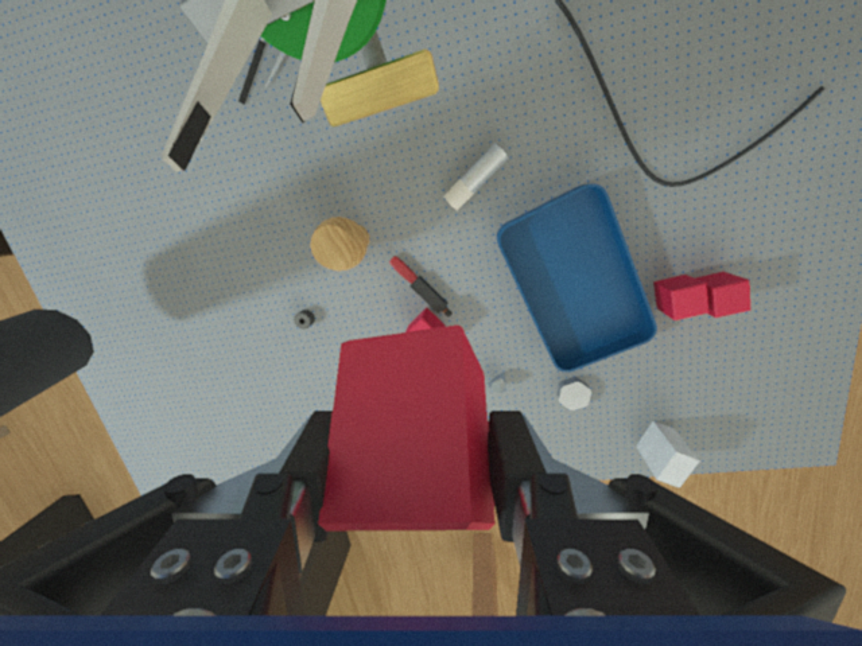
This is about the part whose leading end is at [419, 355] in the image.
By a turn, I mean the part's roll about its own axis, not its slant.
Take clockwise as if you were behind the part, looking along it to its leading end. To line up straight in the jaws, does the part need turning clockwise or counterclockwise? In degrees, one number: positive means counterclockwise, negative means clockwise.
-16
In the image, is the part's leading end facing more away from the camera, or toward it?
Away
